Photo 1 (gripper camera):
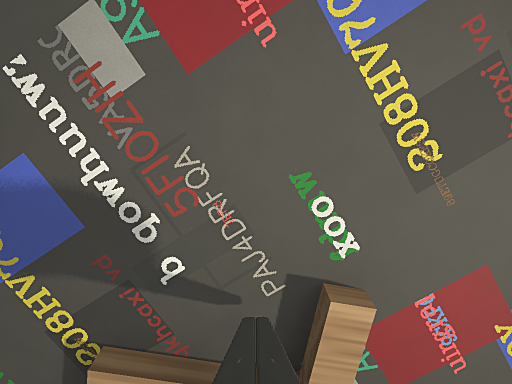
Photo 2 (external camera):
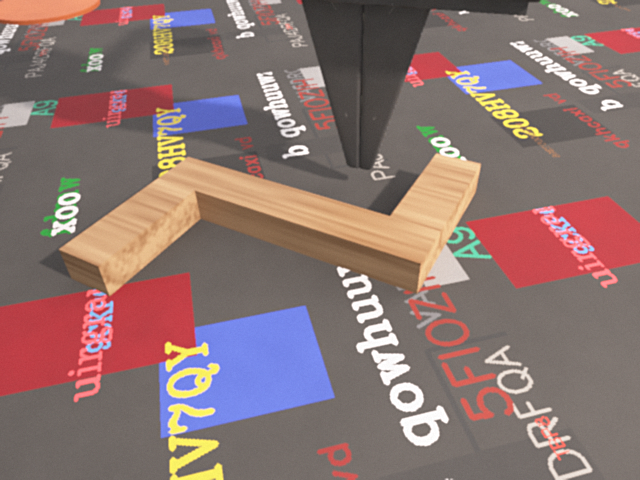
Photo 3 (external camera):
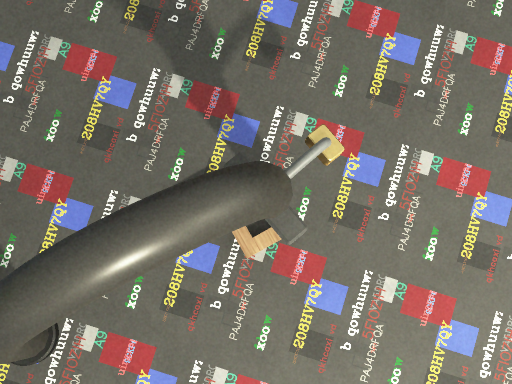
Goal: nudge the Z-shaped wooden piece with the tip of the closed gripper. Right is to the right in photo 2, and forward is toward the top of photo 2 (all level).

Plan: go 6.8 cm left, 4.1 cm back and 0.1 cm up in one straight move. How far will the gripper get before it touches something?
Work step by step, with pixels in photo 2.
Path of the gripper's tip: (360, 166) to (213, 217)
Height above the table: 1.1 cm to 1.1 cm
After 4.1 cm, a finger hits the Z-shaped wooden piece at (273, 182).
Answer: About 4.1 cm
